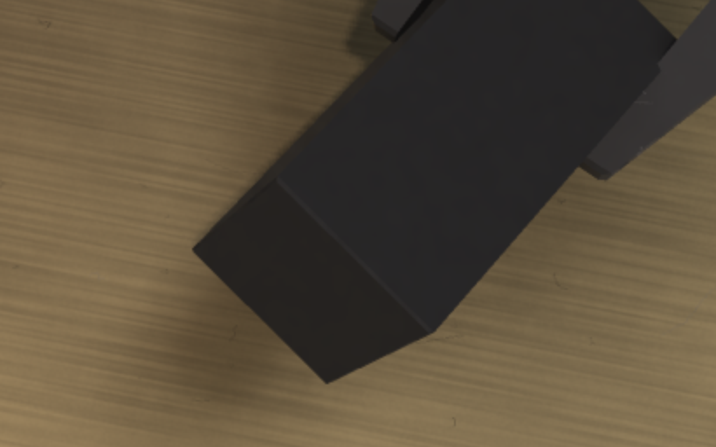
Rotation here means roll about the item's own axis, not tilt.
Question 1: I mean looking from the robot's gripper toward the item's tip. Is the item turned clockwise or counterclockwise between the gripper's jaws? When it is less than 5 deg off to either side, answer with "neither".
Counterclockwise
